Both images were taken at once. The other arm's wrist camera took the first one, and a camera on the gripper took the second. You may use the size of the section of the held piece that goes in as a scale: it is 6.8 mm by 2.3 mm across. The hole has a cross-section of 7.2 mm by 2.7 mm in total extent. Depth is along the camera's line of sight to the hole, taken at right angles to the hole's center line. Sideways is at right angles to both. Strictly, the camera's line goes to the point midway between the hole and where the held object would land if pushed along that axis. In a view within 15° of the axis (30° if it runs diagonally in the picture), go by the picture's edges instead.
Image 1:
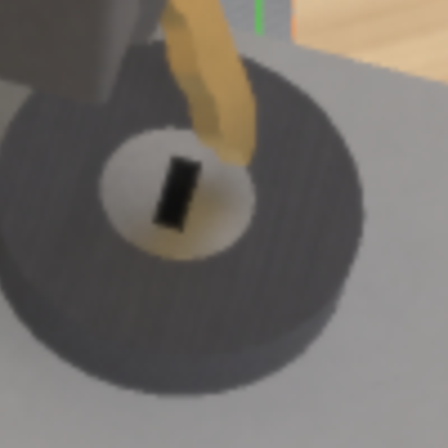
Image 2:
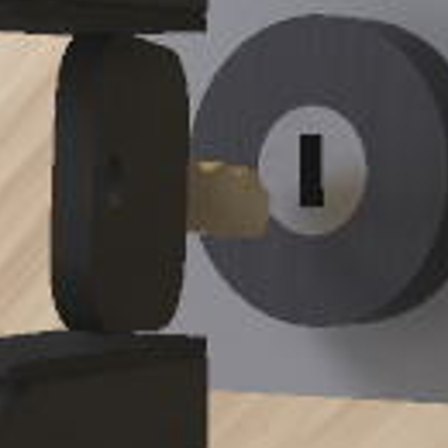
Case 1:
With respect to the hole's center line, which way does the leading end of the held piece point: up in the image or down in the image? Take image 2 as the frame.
down
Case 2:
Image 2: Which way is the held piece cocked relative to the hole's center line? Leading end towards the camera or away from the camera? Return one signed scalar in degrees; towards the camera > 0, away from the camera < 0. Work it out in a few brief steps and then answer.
If it were straight, the held piece would be seen about 35° from end-on
It's seen about 16° from end-on
Its rear end leans 35 - 16 = 19° towards the camera, so its leading end points away from the camera
Final answer: -19
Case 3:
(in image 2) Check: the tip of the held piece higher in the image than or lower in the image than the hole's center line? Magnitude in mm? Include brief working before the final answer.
Leading end at (259, 203), hole at (311, 170)
Gap along the axis ≈ 3.4 mm
Pushed straight in, it lands at (279, 203)
Its miss has a component of 32.6 px down in the image
Scale that way ≈ 10.1 px/mm
Offset = 32.6 / 10.1 = 3.2 mm
Final answer: 3.2 mm lower
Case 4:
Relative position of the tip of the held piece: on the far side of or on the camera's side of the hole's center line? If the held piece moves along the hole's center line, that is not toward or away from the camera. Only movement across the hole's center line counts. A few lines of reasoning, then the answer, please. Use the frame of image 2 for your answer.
Image 2: leading end at (259, 203), hole at (311, 170)
Image 1: leading end at (238, 154), hole at (177, 193)
Let g be the gap along the axis, d the offset away from image 2's camera, and s the offset downward in image 2
s ≈ 3.2 mm
In image 2 it looks 5.1 mm out along the axis: 0.55 g + 0.83 d - 0.01 s = 5.1
In image 1 it looks 4.0 mm across the axis (right is positive): 1.0 d + 0.04 s = 4.0
Solving: g = 3.5 mm, d = 3.9 mm
Final answer: far side
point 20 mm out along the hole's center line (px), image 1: (211, 65)
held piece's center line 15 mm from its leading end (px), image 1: (200, 52)
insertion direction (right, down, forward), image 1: [0.07, 0.52, 0.85]
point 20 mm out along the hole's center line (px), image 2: (189, 169)
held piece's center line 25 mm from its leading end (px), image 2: (182, 192)
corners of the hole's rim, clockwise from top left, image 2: (299, 134), (322, 133), (323, 206), (300, 207)
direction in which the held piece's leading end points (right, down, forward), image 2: [0.30, 0.07, 0.95]
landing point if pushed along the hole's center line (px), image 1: (231, 175)
